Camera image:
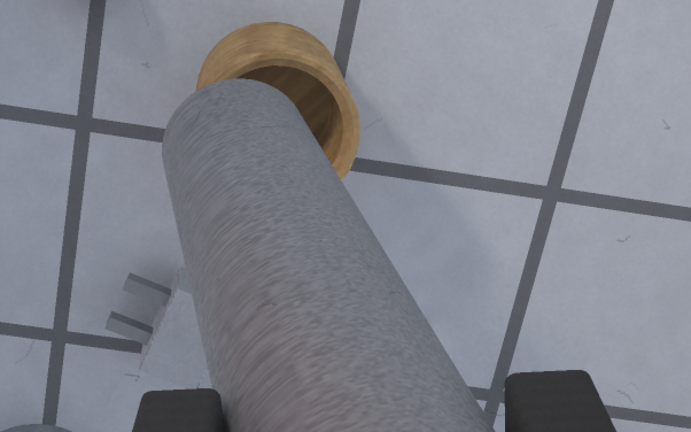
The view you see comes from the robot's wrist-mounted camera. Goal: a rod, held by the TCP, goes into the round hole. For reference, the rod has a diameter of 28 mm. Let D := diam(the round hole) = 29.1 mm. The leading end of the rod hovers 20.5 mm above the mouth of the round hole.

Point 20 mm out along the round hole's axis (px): (281, 165)
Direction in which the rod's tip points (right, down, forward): [-0.15, -0.39, 0.91]
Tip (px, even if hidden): (234, 145)
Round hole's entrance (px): (276, 134)
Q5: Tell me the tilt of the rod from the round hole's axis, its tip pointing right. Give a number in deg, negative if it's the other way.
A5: -8
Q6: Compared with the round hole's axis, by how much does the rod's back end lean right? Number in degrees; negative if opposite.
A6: +8
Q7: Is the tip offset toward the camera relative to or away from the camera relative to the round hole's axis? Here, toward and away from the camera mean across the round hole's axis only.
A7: Toward
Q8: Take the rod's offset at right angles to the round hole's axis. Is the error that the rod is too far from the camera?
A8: No
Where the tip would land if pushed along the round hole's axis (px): (233, 115)
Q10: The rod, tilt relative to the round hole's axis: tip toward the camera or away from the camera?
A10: Toward
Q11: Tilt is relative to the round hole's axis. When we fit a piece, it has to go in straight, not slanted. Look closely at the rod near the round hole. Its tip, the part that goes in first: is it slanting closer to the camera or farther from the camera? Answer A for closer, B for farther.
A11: A
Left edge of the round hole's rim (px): (208, 141)
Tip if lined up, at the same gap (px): (281, 166)
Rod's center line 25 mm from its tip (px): (256, 202)
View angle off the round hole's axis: 18 deg
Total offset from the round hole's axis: 10.1 mm
